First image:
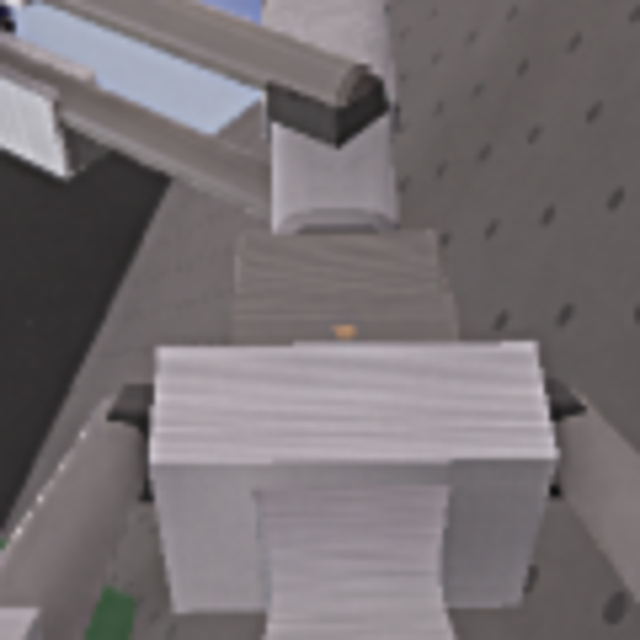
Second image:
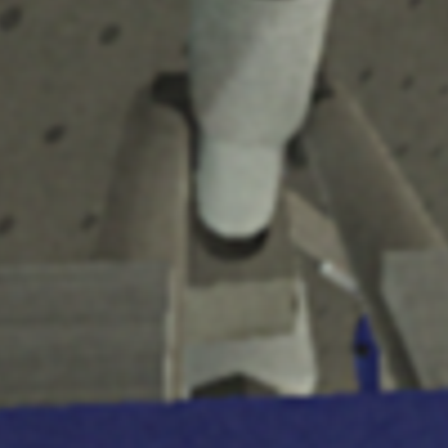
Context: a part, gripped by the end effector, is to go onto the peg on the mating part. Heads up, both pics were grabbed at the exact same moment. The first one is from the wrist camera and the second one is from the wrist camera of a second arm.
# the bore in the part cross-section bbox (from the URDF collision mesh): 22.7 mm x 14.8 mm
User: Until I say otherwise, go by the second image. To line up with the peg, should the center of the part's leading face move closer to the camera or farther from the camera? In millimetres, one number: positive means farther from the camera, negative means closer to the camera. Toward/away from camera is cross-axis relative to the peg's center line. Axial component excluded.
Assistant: 0.0
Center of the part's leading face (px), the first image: x=337, y=287
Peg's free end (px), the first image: x=336, y=249
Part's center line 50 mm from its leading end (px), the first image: x=349, y=538
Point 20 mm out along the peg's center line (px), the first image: x=340, y=333
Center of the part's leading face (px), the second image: x=229, y=211
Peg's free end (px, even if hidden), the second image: x=232, y=189
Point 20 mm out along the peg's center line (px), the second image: x=226, y=235
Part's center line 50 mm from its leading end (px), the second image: x=217, y=307
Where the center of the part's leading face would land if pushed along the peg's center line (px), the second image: x=232, y=189
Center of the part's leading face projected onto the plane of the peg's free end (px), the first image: x=336, y=249
